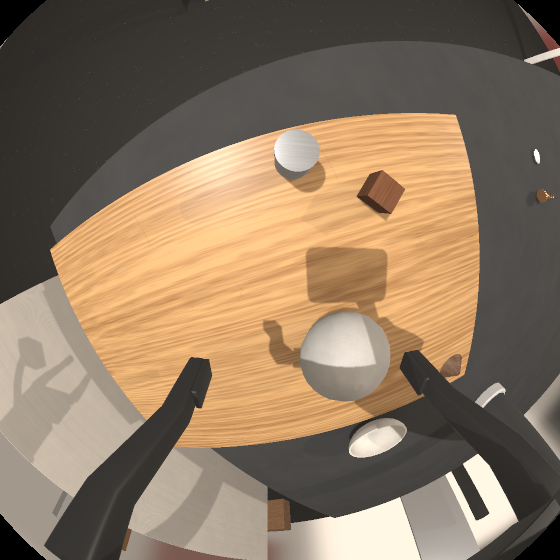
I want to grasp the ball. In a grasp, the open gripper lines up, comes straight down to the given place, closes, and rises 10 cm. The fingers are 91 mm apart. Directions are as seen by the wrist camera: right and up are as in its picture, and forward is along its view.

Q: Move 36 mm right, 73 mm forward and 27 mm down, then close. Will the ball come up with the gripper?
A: Yes.

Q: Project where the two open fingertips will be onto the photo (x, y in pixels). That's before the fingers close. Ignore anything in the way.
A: [286, 365] and [392, 357]
